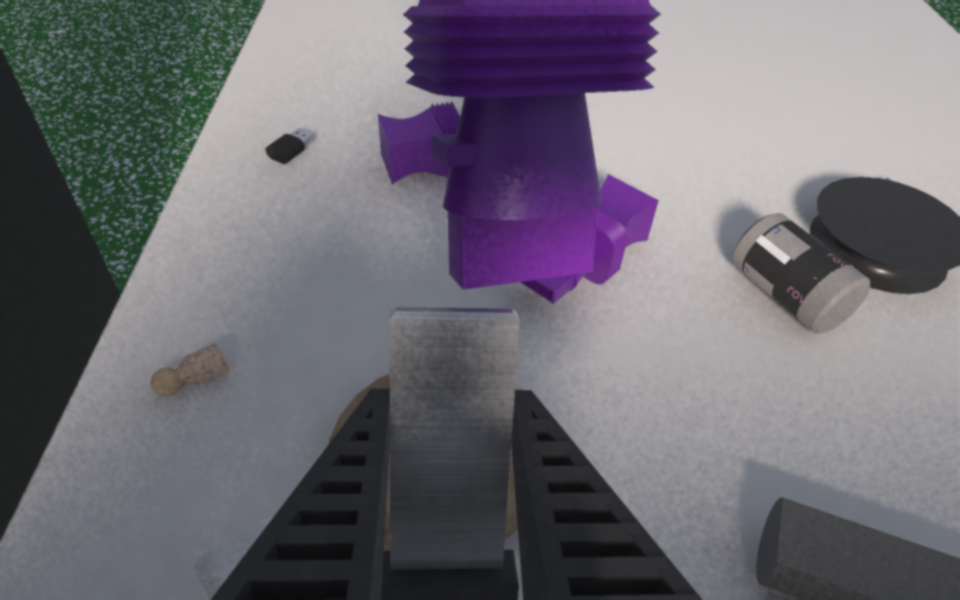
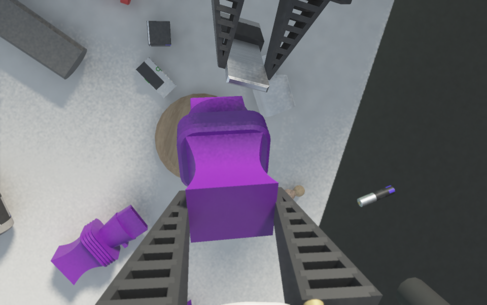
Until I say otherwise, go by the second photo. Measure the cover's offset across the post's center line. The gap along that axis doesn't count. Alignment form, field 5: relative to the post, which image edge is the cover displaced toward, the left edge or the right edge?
Left edge
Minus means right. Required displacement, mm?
-18 mm
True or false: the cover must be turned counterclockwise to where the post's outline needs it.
False
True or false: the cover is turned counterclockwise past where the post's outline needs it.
True
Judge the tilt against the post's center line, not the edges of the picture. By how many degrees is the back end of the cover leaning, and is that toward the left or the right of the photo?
3.5°, toward the right.
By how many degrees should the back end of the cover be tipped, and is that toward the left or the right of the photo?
3.5°, toward the left.
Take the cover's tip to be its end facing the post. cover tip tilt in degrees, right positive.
-3.5
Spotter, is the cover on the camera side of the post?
No
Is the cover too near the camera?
No
